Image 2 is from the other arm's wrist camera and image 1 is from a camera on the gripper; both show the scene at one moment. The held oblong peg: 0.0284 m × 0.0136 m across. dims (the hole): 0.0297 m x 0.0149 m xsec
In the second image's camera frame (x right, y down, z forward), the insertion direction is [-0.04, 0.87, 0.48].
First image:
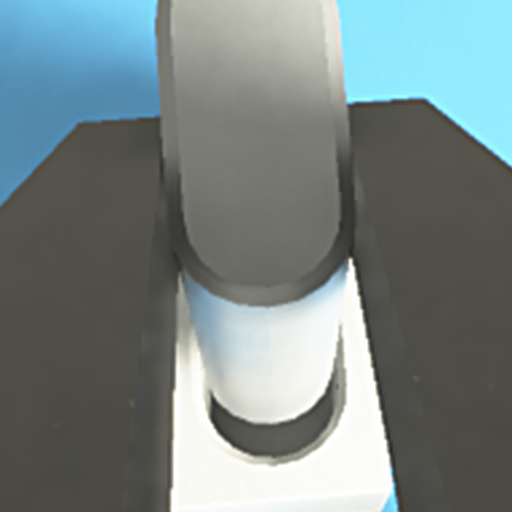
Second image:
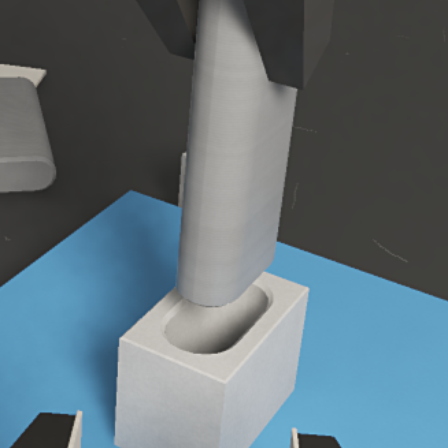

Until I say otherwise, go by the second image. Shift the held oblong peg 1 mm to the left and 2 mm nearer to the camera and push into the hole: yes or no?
Yes. It's already straight, so go ahead.
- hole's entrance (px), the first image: (265, 322)
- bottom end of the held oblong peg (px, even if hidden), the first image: (262, 292)
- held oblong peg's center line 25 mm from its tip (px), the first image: (260, 240)
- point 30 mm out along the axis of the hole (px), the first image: (259, 265)
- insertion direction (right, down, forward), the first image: [-0.07, 0.25, 0.97]
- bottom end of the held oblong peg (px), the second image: (225, 274)
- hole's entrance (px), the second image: (218, 311)
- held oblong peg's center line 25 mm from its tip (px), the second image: (236, 170)
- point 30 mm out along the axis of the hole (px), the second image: (230, 188)
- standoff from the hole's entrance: 8 mm
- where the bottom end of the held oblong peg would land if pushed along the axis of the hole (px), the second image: (222, 307)
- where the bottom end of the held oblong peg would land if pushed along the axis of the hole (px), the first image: (263, 307)
